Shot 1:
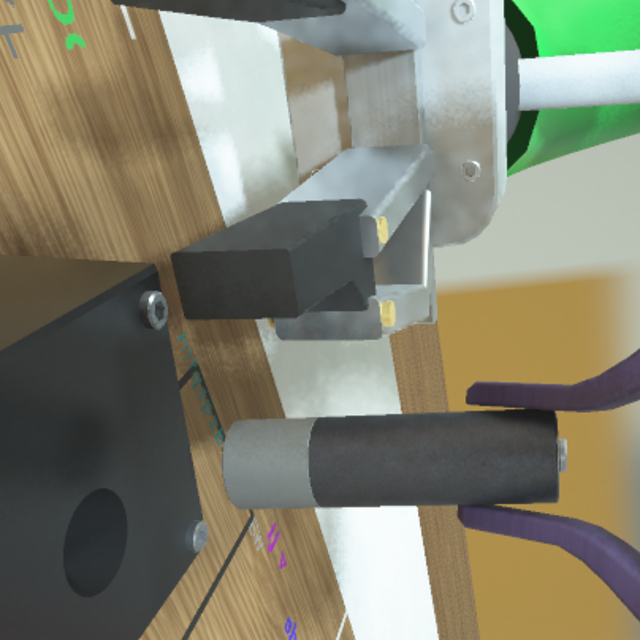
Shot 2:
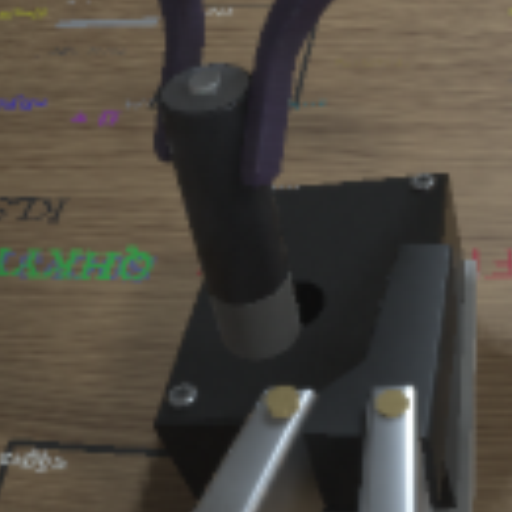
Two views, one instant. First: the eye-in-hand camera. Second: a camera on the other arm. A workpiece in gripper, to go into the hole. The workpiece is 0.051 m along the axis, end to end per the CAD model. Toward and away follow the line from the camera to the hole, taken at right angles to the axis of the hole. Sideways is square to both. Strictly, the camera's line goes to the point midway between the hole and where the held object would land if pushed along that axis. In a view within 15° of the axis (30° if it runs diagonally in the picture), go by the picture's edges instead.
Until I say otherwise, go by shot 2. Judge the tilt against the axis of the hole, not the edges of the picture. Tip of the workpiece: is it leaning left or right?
Left.

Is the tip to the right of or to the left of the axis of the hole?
left

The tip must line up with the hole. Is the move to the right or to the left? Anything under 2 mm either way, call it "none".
right

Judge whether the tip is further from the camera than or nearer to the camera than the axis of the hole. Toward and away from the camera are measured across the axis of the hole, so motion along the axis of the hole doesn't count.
nearer

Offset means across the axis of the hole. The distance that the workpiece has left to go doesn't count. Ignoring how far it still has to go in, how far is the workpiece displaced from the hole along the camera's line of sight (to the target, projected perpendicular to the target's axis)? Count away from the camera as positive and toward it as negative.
-19.2 mm

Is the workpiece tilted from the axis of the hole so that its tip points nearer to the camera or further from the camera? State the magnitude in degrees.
5° further

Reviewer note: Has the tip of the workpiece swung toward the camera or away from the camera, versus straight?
The tip has swung 5° away from the camera.
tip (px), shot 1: (239, 465)
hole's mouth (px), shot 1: (97, 542)
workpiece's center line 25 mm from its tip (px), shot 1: (393, 460)
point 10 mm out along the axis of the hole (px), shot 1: (165, 549)
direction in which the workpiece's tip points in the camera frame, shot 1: [-0.99, 0.03, 0.15]
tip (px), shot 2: (261, 330)
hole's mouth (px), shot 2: (289, 305)
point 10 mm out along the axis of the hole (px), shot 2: (276, 268)
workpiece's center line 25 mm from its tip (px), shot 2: (234, 222)
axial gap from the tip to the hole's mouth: 12.9 mm
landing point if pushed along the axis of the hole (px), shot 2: (280, 379)
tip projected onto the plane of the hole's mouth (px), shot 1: (163, 458)

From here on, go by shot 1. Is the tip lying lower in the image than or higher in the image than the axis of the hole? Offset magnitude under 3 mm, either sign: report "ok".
higher

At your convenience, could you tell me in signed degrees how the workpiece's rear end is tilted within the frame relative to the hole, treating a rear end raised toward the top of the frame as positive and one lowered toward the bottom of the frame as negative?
+7°

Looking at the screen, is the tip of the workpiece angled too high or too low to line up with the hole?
Too low
